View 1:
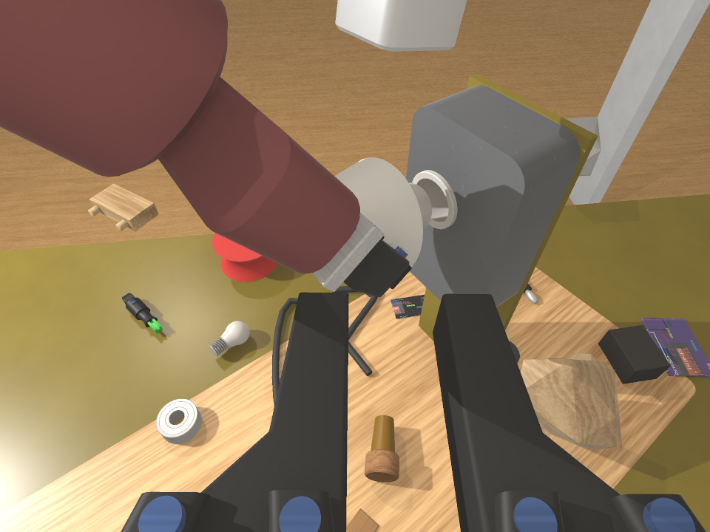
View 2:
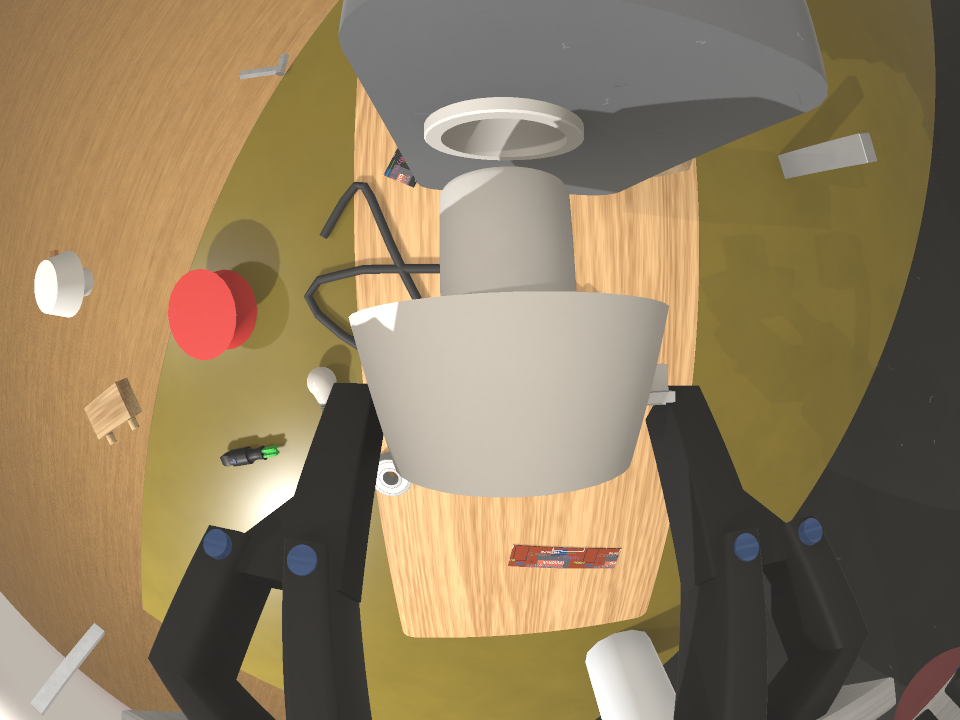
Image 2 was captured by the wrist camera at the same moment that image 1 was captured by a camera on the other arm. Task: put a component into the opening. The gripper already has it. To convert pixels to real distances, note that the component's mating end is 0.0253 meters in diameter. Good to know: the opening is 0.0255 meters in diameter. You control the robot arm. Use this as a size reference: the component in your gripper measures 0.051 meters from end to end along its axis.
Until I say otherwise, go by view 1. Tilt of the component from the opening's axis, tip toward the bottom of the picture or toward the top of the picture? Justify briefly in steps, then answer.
Tip at (414, 206)
20 mm back along its center line: (385, 216)
If it were straight, that would be at (383, 222)
The difference has a component of 4.6 px toward the top of the picture
At about 2.04 px/mm, that's 4.6 / 2.04 = 2.3 mm
Its rear end leans asin(2.3 / 20) = 7° that way, so its tip points toward the bottom of the picture
So: down
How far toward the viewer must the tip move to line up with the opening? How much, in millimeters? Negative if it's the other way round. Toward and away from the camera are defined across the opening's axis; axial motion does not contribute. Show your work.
View 1: tip at (414, 206), opening at (431, 201)
View 2: tip at (504, 193), opening at (503, 140)
Let g be the gap along the axis, d the offset away from view 1's camera, and s the offset downward in view 1
s ≈ -1.4 mm
In view 1 it looks 8.8 mm out along the axis: 0.81 g + 0.58 d = 8.8
In view 2 it looks 0.1 mm across the axis (right is positive): -0.7 d + 0.72 s = 0.1
Solving: g = 12.0 mm, d = -1.6 mm
So: -1.6
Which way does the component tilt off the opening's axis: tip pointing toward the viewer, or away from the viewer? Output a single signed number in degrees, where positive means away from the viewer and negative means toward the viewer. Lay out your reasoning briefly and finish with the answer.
Tip at (414, 206)
20 mm back along its center line: (385, 216)
If it were straight, that would be at (383, 222)
The difference has a component of 3.6 px toward the viewer
At about 1.0 px/mm, that's 3.6 / 1.0 = 3.6 mm
Its rear end leans asin(3.6 / 20) = 10° that way, so its tip points away from the viewer
So: 10
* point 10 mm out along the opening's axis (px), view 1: (416, 208)
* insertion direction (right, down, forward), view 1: [0.81, -0.43, 0.39]
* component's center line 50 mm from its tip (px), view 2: (513, 452)
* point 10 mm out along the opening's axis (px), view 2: (503, 186)
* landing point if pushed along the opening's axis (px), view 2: (504, 137)
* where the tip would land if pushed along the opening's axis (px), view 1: (431, 198)
